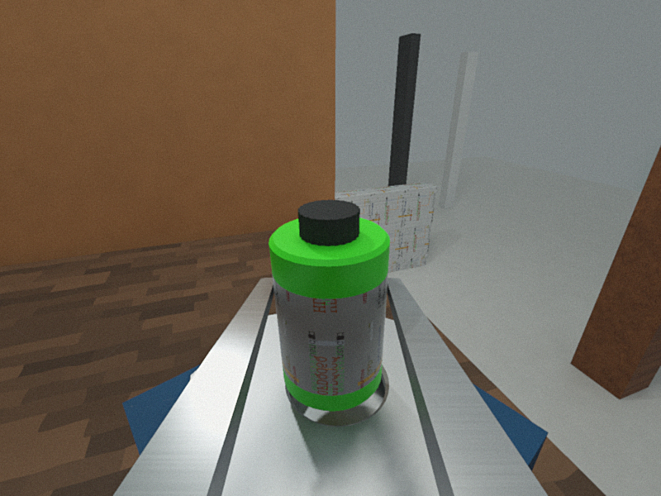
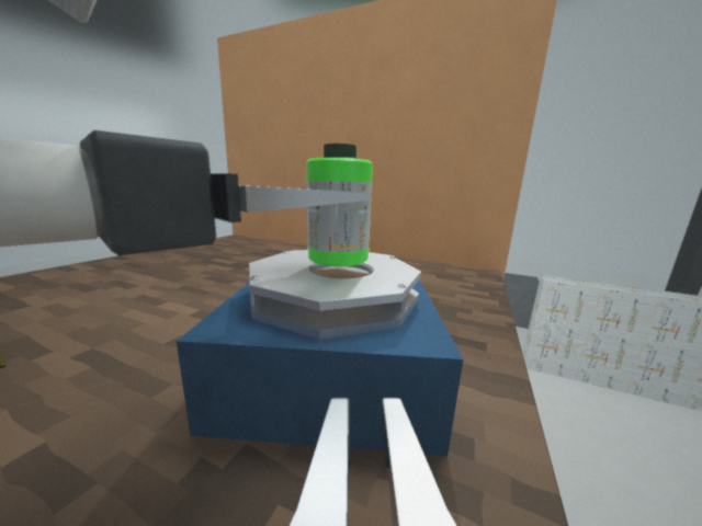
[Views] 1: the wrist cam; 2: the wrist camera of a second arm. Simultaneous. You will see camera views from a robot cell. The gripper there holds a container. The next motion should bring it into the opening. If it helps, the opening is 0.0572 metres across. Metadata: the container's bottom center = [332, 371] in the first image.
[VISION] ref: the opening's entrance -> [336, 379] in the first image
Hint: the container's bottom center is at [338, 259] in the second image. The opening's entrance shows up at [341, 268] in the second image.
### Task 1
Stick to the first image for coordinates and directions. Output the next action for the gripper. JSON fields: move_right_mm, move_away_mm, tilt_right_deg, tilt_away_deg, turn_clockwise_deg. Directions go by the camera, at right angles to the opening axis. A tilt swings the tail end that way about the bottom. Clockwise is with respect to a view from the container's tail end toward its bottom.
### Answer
{"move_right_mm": 2.7, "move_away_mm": 2.1, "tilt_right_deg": 1, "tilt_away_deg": 0, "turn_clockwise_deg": 0}
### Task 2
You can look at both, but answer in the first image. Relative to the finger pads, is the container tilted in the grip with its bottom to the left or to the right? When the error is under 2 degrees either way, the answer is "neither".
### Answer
neither
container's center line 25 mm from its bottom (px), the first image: [331, 336]
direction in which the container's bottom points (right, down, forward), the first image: [0.02, 0.90, 0.43]
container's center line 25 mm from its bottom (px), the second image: [338, 232]
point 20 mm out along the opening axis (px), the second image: [342, 247]
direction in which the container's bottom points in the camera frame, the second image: [-0.03, 0.97, 0.26]
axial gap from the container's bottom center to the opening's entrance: 9 mm
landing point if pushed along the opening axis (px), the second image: [338, 267]
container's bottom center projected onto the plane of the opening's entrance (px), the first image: [332, 382]
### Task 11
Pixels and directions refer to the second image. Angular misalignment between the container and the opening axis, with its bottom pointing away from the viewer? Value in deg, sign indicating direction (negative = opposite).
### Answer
-1
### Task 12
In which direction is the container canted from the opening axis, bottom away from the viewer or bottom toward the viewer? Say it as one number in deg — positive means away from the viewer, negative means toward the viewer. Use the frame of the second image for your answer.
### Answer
-1
